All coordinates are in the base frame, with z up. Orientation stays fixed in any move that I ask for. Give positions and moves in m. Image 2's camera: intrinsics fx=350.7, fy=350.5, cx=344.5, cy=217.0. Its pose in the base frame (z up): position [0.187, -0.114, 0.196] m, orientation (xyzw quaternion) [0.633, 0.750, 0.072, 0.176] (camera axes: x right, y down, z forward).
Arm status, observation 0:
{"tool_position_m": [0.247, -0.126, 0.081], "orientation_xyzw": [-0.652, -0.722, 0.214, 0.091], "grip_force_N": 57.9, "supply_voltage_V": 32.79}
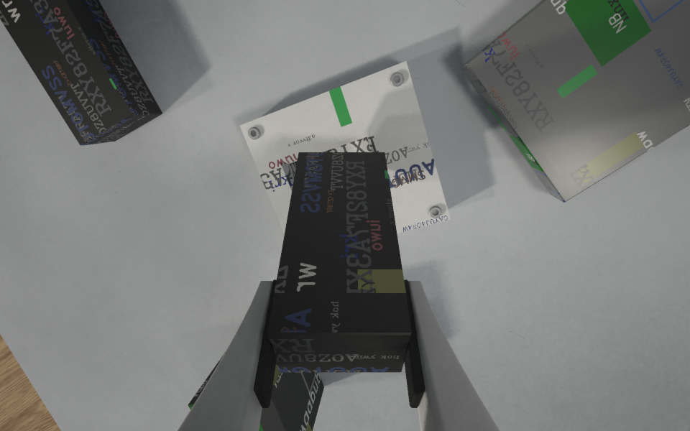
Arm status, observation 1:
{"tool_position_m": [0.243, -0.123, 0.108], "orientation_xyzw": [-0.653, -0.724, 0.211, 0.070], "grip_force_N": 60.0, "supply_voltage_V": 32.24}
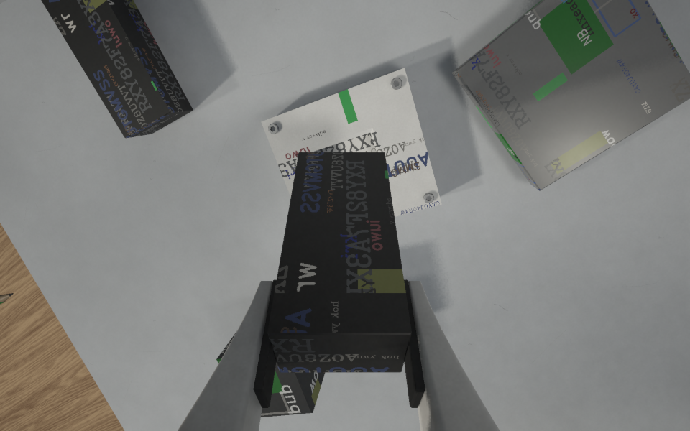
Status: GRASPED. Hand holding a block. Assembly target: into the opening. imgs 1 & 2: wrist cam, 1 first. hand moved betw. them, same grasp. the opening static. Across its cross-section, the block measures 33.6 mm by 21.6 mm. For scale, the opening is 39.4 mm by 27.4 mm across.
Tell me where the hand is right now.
[0.243, -0.123, 0.108]
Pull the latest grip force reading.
60.0 N
